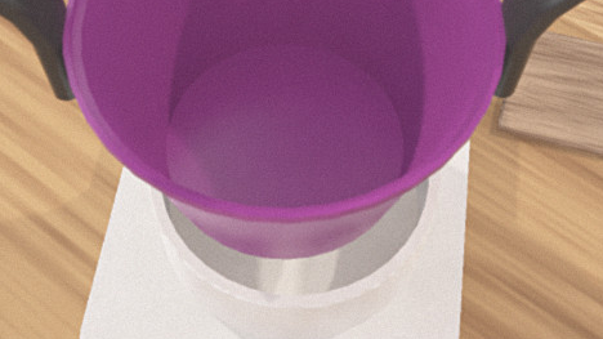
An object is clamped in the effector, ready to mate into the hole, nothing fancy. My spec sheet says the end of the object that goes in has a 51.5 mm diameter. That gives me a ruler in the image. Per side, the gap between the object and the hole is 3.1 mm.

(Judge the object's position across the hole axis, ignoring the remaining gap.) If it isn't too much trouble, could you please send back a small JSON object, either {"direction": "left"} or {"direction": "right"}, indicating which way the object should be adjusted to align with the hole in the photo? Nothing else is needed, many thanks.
{"direction": "right"}

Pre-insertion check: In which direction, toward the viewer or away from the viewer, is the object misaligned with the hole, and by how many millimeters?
Away from the viewer, 2.2 mm

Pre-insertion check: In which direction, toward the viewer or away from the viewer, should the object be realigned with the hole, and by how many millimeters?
Toward the viewer, 2.2 mm
